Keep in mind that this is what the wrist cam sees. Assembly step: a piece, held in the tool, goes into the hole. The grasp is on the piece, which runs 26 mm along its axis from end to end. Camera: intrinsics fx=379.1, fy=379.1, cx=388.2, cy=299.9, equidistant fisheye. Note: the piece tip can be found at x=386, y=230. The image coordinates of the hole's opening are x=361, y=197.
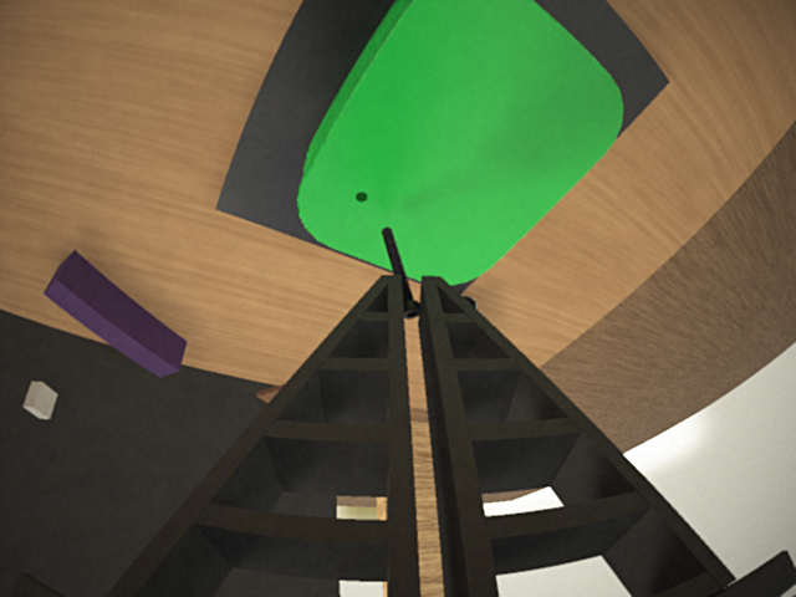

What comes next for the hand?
Tilt the piece's back end 8° left and 7° toward the camera, pivoting on its tip. Shift the piece 5.8 mm left and 7.8 mm toward the camera. Then guide it straight in.
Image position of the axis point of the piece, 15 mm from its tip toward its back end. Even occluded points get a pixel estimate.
x=400, y=275
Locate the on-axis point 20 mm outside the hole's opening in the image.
x=363, y=248
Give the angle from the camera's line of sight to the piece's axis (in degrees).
47
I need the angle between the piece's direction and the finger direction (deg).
29
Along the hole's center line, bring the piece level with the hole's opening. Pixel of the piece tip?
x=385, y=219
